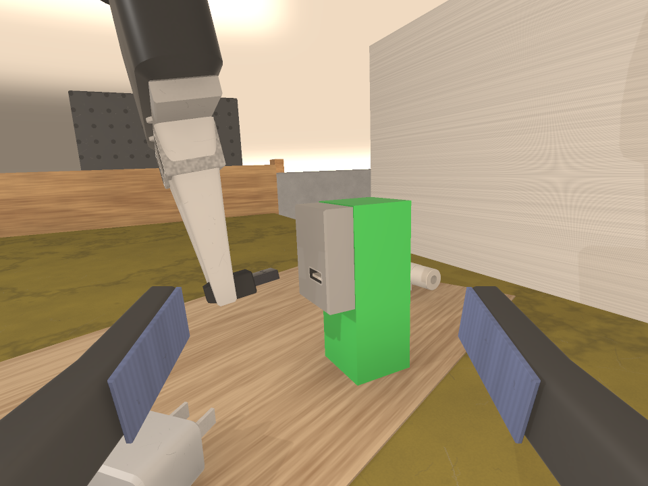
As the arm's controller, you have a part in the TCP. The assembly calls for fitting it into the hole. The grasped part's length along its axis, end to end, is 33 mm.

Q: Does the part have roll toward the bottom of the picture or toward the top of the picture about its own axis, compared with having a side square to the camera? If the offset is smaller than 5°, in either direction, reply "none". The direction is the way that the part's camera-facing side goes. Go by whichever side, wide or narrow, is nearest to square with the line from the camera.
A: down
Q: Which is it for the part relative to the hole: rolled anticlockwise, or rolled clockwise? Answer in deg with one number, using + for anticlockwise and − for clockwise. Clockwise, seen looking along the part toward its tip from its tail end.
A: 9
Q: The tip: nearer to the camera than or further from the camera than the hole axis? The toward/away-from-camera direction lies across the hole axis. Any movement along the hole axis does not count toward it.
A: further
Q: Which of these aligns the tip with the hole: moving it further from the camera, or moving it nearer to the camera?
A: nearer
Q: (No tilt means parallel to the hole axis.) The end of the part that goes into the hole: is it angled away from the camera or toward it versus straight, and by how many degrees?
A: Toward the camera, 5°
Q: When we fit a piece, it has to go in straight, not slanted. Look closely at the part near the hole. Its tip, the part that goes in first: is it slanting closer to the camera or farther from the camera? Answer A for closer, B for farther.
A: A
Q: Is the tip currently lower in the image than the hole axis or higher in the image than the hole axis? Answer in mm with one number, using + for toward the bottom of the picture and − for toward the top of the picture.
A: -5
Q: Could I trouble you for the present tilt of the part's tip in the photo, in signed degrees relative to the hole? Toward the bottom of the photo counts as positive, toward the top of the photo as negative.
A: -7°
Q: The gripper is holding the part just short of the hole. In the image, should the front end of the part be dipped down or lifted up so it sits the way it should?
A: down
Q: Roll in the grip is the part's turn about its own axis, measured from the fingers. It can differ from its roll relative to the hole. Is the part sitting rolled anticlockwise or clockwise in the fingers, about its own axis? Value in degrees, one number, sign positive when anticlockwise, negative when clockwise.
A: 2
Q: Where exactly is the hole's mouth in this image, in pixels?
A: [315, 275]
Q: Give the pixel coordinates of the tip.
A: [275, 272]
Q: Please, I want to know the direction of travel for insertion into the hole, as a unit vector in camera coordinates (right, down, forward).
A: [0.89, -0.12, 0.44]
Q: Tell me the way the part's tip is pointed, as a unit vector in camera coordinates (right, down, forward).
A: [0.89, -0.26, 0.38]
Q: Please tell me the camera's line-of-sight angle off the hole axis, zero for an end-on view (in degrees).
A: 66°
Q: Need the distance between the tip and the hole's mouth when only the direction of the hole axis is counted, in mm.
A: 14 mm
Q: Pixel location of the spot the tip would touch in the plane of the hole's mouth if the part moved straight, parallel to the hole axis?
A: [301, 268]
